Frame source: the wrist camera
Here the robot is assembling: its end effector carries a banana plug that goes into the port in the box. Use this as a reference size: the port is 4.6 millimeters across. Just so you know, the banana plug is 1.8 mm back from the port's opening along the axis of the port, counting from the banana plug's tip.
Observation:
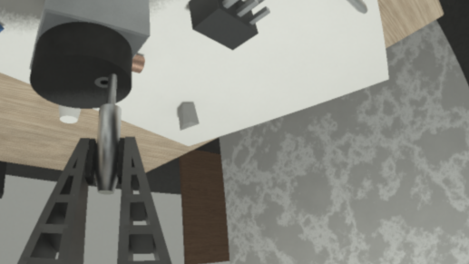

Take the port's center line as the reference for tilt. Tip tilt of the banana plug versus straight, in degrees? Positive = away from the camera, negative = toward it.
+4°
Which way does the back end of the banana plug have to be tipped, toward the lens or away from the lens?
Away from the lens
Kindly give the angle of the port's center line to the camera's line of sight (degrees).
59°
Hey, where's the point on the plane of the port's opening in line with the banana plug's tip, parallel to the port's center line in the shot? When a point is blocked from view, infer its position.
(112, 72)
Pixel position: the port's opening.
(104, 82)
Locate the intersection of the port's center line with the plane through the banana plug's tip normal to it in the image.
(104, 85)
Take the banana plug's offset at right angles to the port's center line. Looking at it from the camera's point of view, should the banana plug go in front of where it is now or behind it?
behind
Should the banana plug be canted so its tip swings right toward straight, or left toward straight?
Left
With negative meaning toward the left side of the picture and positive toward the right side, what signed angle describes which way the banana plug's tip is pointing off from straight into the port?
+2°
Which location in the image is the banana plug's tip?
(112, 75)
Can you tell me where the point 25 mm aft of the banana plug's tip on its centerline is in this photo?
(109, 124)
